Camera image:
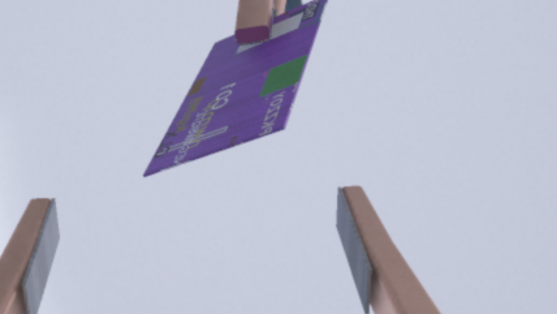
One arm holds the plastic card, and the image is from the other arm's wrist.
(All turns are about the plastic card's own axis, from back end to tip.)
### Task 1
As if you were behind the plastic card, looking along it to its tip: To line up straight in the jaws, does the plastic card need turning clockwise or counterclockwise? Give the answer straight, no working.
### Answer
counterclockwise

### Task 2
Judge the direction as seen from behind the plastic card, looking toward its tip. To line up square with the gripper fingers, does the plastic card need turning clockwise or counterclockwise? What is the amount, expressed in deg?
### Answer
20 deg counterclockwise

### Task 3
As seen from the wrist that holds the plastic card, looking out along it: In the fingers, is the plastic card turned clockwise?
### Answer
yes
